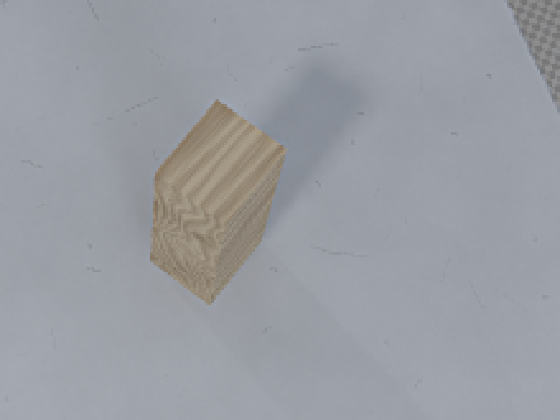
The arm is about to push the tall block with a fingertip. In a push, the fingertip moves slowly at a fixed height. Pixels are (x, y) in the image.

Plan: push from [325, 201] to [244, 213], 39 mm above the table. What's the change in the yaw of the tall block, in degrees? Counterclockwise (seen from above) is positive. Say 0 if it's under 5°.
0
